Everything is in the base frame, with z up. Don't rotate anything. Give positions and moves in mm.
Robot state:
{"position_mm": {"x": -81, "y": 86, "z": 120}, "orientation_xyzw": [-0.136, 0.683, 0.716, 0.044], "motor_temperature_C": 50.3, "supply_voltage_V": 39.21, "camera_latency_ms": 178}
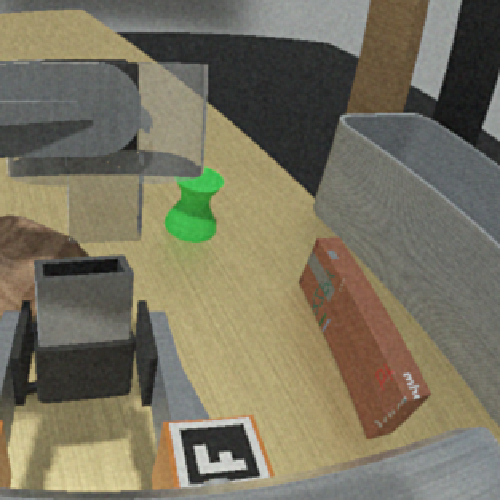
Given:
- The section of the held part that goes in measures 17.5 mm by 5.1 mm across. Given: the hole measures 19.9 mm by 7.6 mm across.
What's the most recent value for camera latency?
178 ms
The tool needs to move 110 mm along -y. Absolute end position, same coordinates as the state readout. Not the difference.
{"x": -81, "y": -24, "z": 120}
